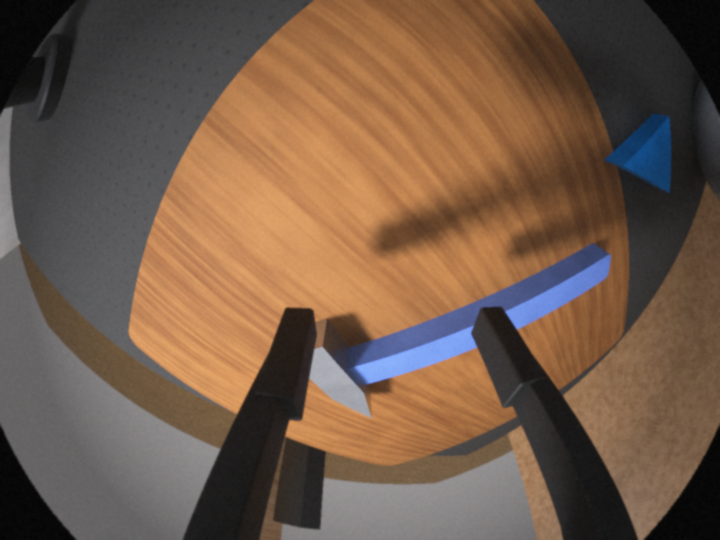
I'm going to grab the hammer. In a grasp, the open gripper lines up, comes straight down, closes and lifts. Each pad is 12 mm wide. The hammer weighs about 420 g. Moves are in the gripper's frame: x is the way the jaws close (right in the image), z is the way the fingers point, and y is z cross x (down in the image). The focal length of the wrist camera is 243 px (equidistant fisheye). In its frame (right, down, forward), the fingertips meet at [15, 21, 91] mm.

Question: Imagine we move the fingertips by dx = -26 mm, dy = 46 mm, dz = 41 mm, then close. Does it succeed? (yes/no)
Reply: no

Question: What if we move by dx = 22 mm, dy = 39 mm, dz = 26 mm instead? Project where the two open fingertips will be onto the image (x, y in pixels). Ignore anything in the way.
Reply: [368, 343] and [472, 339]

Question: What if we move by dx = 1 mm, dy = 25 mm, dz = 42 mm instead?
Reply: [332, 305] and [439, 306]

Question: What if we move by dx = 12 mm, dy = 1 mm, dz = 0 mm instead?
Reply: [346, 325] and [497, 320]
